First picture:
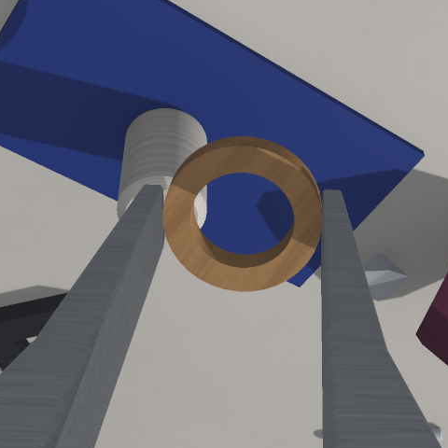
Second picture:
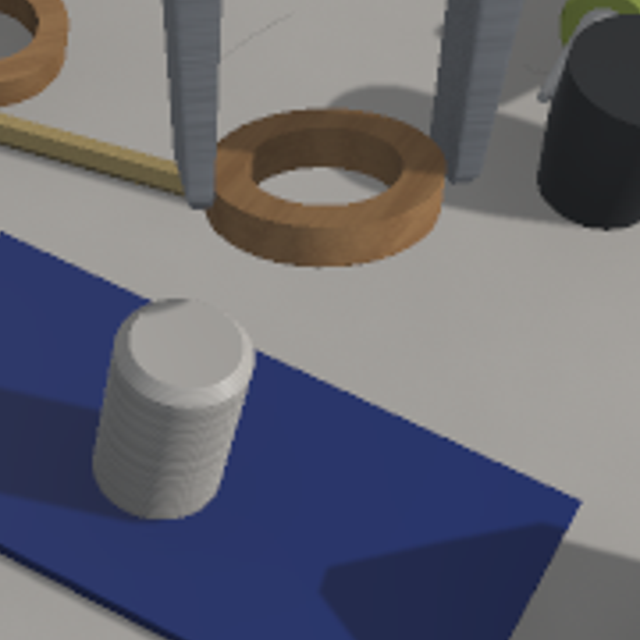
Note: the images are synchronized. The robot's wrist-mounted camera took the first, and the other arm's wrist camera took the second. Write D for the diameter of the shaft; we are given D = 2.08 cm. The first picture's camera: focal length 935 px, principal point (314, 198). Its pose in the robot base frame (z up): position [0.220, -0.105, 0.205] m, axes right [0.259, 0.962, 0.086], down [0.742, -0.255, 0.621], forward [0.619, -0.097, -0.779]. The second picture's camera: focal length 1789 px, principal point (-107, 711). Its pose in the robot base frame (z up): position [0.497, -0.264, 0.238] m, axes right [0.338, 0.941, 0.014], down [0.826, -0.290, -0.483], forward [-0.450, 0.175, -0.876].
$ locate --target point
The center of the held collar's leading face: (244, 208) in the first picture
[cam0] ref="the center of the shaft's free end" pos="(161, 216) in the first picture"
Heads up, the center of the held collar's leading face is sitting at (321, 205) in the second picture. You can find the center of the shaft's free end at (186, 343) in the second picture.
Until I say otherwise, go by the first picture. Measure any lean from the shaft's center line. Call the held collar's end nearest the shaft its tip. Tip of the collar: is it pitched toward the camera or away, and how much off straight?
Away, 15.6°
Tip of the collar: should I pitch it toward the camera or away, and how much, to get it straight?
Toward, 15.6°
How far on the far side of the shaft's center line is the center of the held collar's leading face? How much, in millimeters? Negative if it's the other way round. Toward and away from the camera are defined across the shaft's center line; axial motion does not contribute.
-13.9
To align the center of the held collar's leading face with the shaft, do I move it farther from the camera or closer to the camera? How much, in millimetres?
farther, 13.9 mm
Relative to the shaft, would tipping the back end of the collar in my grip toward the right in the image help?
Yes
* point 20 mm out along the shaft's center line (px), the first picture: (157, 275)
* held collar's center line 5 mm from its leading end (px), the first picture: (242, 218)
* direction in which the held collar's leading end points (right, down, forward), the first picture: [0.00, -0.38, 0.92]
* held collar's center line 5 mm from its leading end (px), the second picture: (323, 174)
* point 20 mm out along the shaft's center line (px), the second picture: (209, 246)
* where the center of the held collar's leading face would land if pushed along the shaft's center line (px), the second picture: (300, 273)
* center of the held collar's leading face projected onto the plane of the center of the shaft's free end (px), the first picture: (242, 170)
